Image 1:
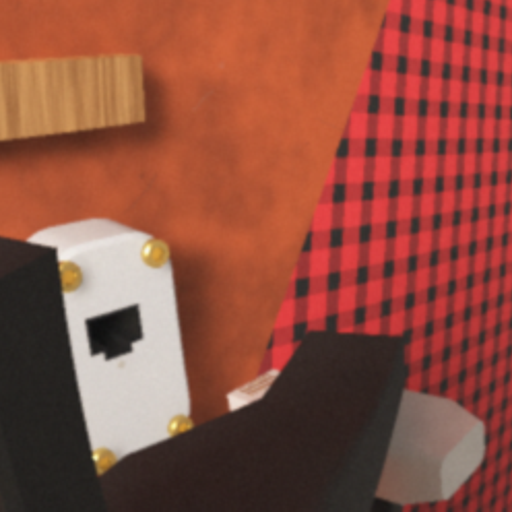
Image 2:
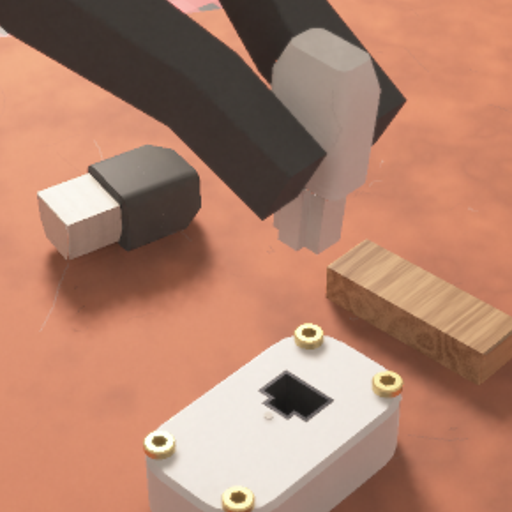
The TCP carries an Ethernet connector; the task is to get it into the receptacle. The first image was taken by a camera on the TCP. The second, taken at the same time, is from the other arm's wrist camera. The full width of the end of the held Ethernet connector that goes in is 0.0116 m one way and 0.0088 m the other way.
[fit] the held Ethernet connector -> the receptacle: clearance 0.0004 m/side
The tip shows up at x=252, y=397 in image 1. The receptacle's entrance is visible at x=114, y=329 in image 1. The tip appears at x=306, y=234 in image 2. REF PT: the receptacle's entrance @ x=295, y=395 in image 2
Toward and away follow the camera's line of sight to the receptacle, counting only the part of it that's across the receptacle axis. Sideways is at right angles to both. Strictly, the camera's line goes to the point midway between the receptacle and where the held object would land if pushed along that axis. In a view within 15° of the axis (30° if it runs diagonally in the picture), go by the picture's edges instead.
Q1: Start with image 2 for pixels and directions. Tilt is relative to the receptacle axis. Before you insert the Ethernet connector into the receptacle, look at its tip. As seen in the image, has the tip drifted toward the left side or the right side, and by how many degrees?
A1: The left side, 5 degrees

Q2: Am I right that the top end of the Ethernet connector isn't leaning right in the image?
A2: No

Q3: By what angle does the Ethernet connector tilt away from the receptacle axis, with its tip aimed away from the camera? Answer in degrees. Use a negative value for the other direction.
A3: 1
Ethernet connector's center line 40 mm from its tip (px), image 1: x=458, y=458
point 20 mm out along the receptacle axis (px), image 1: x=168, y=360
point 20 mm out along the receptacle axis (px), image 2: x=297, y=325
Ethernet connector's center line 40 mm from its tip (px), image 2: x=329, y=53
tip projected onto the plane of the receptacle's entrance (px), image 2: x=301, y=395
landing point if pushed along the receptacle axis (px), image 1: x=117, y=325
